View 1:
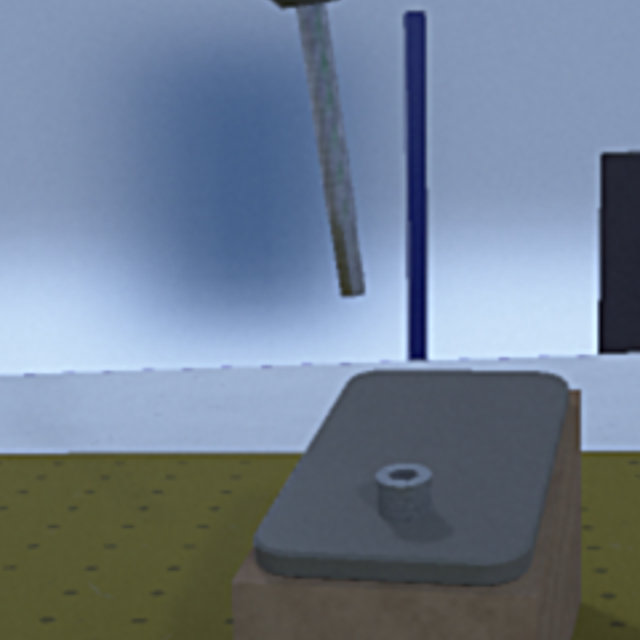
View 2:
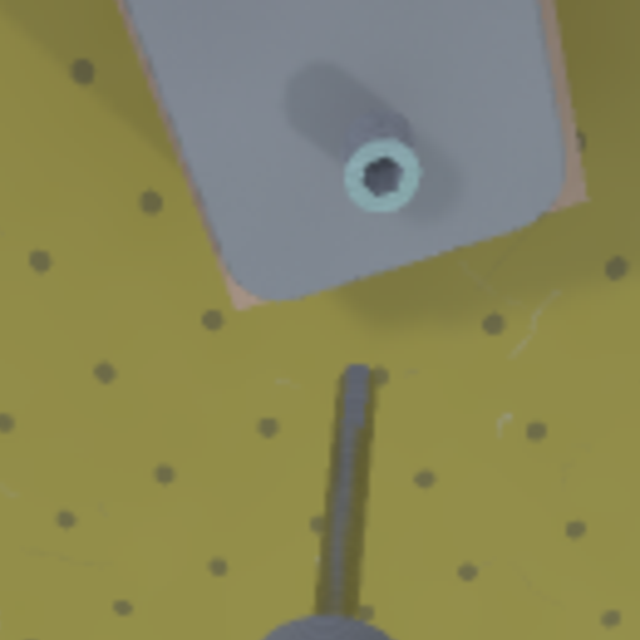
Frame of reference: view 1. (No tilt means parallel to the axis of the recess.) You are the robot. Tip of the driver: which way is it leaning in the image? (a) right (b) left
a

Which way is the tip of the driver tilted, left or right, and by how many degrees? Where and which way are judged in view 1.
Right, 4.7 degrees

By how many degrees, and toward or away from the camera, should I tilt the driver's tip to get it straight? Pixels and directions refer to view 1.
4.4 degrees, away from the camera.

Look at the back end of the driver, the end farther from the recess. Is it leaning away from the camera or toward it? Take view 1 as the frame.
Away

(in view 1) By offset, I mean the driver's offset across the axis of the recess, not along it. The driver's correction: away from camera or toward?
Away from the camera.

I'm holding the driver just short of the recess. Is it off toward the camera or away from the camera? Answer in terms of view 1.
It's off toward the camera.

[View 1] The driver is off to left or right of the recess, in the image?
Left
